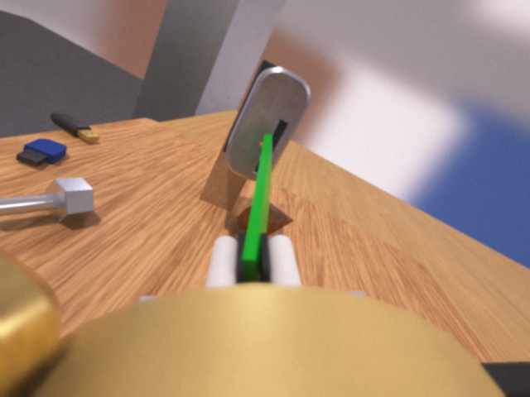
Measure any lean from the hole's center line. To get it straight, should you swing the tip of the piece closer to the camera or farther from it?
farther
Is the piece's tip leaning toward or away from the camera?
It's leaning toward the camera.
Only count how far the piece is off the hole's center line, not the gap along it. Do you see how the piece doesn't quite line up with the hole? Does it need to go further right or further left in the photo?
It needs to go further right.
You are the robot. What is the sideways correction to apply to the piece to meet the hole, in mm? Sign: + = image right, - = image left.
+2.7 mm
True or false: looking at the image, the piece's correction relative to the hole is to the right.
True
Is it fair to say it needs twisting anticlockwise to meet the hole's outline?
No
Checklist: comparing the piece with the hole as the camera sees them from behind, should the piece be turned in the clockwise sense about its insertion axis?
Yes
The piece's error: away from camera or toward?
Away from the camera.
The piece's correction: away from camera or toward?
Toward the camera.
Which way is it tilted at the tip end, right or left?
right
